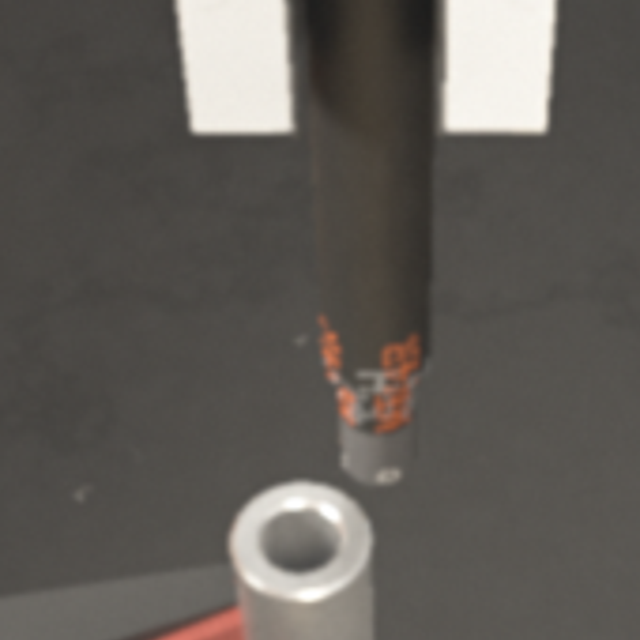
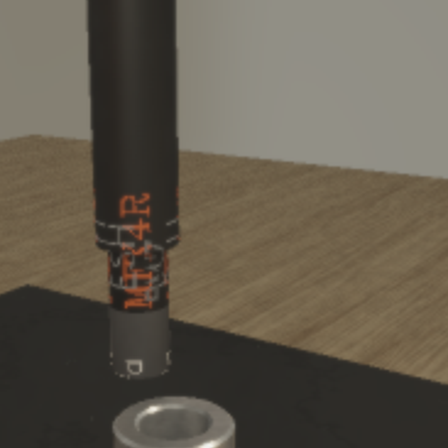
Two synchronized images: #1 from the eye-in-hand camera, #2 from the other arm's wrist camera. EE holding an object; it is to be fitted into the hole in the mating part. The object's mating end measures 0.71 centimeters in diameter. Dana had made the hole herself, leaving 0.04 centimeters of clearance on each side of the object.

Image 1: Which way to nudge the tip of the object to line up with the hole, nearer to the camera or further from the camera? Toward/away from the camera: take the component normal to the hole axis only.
nearer
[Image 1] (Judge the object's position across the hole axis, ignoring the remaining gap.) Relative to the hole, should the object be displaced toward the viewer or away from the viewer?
Toward the viewer
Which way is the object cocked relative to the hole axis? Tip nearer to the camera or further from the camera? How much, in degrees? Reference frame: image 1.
0°
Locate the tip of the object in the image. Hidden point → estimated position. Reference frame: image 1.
(378, 457)
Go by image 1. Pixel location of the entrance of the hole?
(300, 537)
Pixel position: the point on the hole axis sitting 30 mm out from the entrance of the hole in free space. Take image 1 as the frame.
(283, 334)
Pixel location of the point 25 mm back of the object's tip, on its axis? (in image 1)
(375, 285)
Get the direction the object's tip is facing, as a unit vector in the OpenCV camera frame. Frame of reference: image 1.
[0.00, 0.52, 0.85]
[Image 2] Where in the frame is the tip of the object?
(140, 367)
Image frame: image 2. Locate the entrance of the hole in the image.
(173, 421)
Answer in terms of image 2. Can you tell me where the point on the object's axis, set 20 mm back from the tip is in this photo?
(136, 205)
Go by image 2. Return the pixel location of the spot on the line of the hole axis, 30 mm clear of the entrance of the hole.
(169, 151)
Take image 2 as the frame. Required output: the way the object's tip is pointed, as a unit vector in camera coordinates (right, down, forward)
[0.02, 0.97, 0.25]
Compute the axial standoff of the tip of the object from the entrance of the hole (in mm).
2.0
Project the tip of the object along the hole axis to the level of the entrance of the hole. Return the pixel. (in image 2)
(141, 383)
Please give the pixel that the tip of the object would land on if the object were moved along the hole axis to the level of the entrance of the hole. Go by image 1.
(379, 470)
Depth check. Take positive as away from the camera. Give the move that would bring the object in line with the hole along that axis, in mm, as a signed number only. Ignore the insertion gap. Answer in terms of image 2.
-10.2
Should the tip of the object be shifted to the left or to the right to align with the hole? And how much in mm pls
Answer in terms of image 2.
3.7 mm right
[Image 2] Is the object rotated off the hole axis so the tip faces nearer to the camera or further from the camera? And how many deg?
0°
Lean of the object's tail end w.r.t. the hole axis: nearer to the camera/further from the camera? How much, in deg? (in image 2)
0°
